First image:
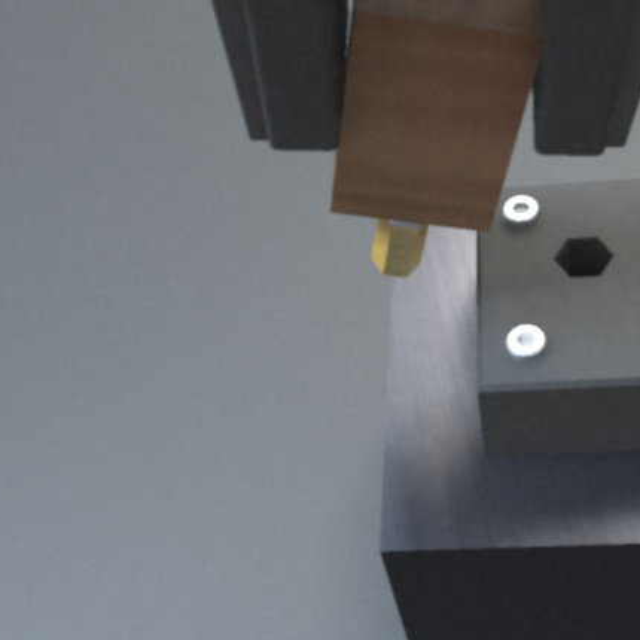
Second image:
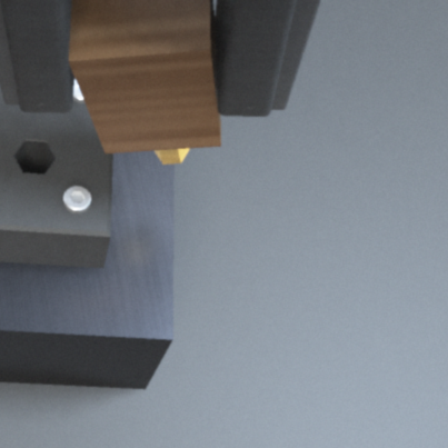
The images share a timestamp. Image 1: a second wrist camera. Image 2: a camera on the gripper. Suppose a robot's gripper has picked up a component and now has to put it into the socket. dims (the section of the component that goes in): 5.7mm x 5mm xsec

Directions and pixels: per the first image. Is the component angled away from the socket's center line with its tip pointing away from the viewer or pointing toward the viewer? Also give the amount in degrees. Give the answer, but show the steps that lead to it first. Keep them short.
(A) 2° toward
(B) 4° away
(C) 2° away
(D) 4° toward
If it were straight, the component would be seen about 43° from end-on
It's seen about 45° from end-on
Its top leans 45 - 43 = 2° away from the viewer, so its tip points toward the viewer
=> A
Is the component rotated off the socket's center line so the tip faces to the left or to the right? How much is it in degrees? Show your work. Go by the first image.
Tip at [395, 261]
30 mm back along its center line: [440, 36]
If it were straight, that would be at [353, 43]
The difference has a component of 86.2 px to the right
At about 10.72 px/mm, that's 86.2 / 10.72 = 8.0 mm
Its top leans asin(8.0 / 30) = 15° that way, so its tip points to the left
=> left, 15°
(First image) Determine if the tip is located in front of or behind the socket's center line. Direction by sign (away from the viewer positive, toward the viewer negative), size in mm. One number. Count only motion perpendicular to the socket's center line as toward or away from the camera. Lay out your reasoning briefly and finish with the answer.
The first image: tip at [395, 261], socket at [583, 257]
The second image: tip at [172, 150], socket at [34, 156]
Let g be the gap along the axis, d the offset away from the first image's camera, and s the offset to the right in the first image
s ≈ -21.6 mm
In the first image it looks -0.4 mm out along the axis: 0.67 g + 0.74 d + 0.09 s = -0.4
In the second image it looks 1.6 mm out along the axis: 0.49 g - 0.87 d = 1.6
Solving: g = 2.7 mm, d = -0.3 mm
=> -0.3
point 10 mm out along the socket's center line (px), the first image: [584, 194]
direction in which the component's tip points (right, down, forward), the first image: [-0.15, 0.58, 0.80]
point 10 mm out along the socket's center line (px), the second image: [35, 122]
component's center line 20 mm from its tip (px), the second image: [155, 81]
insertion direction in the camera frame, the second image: [-0.11, 0.31, 0.94]
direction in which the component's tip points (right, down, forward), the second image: [0.16, 0.27, 0.95]
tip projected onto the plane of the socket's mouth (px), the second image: [169, 158]
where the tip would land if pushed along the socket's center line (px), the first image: [398, 277]
